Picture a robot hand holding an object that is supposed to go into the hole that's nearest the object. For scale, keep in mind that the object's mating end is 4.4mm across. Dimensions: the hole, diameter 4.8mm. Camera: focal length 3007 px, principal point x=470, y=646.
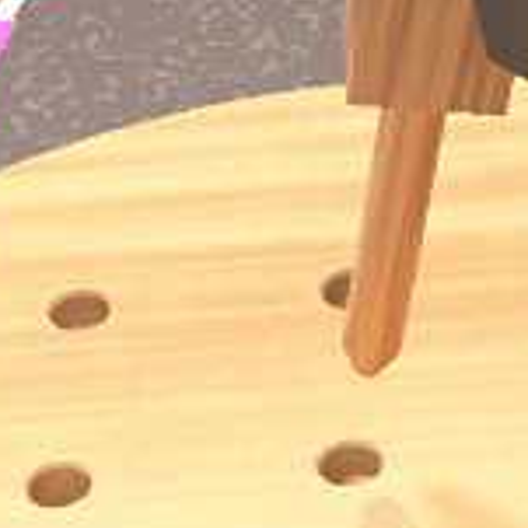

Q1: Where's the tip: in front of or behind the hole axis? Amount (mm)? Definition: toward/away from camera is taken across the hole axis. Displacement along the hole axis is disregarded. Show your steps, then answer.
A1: Tip at x=368, y=364, hole at x=350, y=462
Gap along the axis ≈ 7.7 mm
Pushed straight in, it lands at x=378, y=447
Its miss has a component of 11.4 px away from the viewer
Scale that way ≈ 8.49 px/mm
Offset = 11.4 / 8.49 = 1.3 mm
Answer: 1.3 mm behind
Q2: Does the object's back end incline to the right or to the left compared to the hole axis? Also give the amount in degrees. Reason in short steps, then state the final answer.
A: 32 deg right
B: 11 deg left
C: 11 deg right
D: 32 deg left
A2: Tip at x=368, y=364
30 mm back along its center line: x=419, y=76
If it were straight, that would be at x=322, y=1
The difference has a component of 85.7 px to the right
At about 15.41 px/mm, that's 85.7 / 15.41 = 5.6 mm
Its back end leans asin(5.6 / 30) = 11° that way, so its tip points to the left
Answer: C
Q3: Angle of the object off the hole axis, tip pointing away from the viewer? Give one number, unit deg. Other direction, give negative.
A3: 16
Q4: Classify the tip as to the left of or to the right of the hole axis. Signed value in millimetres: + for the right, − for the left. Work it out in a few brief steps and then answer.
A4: Tip at x=368, y=364, hole at x=350, y=462
Gap along the axis ≈ 7.7 mm
Pushed straight in, it lands at x=378, y=447
Its miss has a component of 29.4 px to the right
Scale that way ≈ 13.53 px/mm
Offset = 29.4 / 13.53 = 2.2 mm
Answer: 2.2
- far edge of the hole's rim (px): x=348, y=442
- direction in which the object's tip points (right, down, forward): [-0.14, 0.54, 0.83]
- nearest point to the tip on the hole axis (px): x=339, y=379
